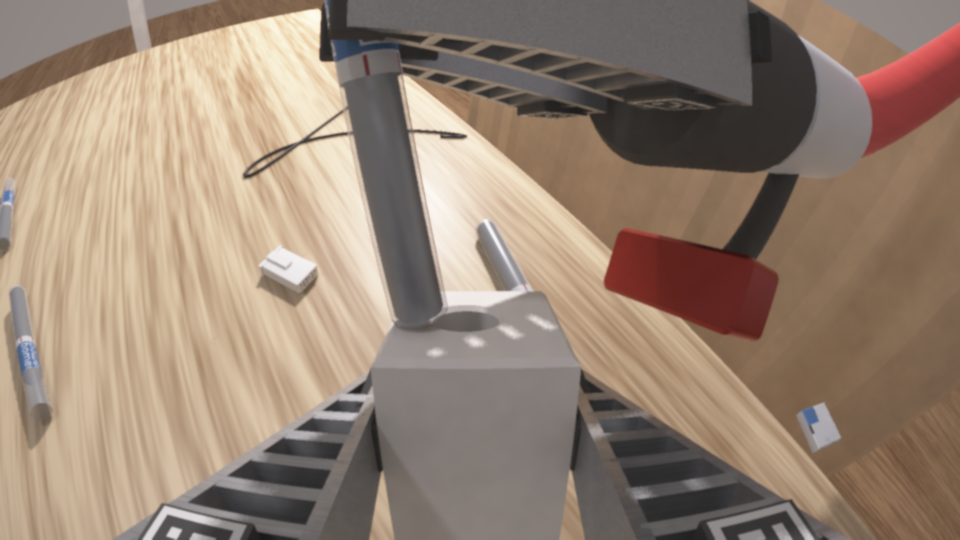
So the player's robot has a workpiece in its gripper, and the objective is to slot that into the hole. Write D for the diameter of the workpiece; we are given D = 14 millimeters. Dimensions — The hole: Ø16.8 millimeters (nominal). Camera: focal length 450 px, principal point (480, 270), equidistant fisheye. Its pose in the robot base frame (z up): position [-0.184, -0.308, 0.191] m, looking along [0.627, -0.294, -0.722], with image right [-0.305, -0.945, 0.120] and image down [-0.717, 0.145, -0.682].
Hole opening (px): (465, 317)
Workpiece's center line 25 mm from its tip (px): (397, 214)
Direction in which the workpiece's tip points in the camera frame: [0.17, 0.93, 0.32]
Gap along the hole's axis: 1.9 mm
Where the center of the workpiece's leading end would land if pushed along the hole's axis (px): (420, 323)
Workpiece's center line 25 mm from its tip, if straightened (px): (416, 211)

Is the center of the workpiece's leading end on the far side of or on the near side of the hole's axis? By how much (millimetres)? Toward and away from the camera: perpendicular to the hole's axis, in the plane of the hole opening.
3.5 mm to the near side

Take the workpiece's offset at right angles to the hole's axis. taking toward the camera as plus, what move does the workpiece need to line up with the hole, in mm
-3.5 mm

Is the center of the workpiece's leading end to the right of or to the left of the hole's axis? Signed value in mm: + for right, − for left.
-11.0

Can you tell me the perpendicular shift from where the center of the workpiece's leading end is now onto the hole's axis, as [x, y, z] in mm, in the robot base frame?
[0.2, -11.5, -1.1]

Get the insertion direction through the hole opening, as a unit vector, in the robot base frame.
[-0.54, 0.07, -0.84]

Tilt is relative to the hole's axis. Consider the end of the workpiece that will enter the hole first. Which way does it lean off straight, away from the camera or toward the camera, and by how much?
Away from the camera, 4°

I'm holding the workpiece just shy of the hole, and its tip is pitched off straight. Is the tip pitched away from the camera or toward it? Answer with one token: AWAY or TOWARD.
AWAY

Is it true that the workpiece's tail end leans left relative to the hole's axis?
Yes
